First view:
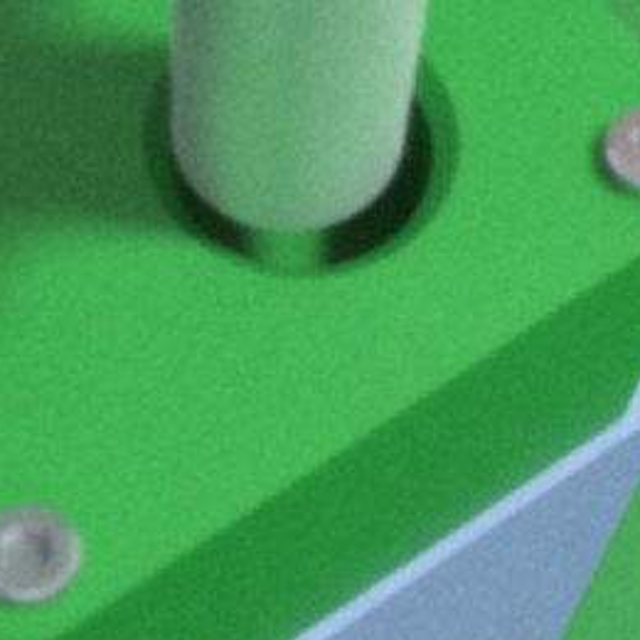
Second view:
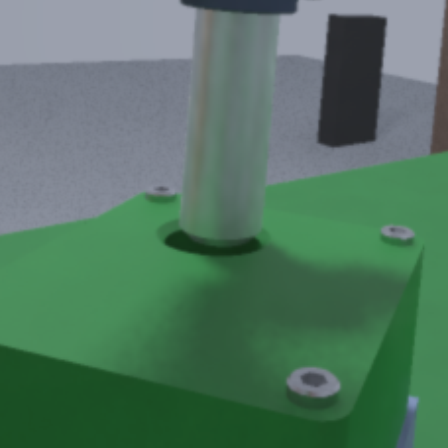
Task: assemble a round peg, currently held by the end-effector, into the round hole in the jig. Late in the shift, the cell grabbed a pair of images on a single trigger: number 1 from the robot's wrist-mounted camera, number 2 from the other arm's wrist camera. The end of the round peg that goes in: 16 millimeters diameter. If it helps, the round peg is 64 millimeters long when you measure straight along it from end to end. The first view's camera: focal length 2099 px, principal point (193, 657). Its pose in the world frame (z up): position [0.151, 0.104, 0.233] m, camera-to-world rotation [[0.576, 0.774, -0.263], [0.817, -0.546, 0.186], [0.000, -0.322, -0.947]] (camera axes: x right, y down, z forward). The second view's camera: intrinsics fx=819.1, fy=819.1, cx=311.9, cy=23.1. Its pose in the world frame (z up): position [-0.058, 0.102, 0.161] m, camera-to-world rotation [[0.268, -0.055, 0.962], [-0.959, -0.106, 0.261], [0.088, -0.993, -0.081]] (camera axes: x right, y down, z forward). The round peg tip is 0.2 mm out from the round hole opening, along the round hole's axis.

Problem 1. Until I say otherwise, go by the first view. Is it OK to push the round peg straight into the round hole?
Yes. It's lined up and straight, so push it straight in.
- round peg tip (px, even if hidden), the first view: (286, 145)
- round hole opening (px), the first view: (301, 137)
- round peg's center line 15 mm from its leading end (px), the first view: (296, 14)
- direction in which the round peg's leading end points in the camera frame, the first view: [0.00, 0.32, 0.95]
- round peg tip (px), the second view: (219, 235)
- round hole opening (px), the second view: (213, 234)
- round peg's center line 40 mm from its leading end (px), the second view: (236, 30)
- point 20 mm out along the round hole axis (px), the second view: (222, 133)
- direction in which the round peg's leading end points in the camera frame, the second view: [-0.09, 0.99, 0.08]
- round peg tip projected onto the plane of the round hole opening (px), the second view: (219, 236)
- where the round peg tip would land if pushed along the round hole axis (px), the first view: (286, 146)
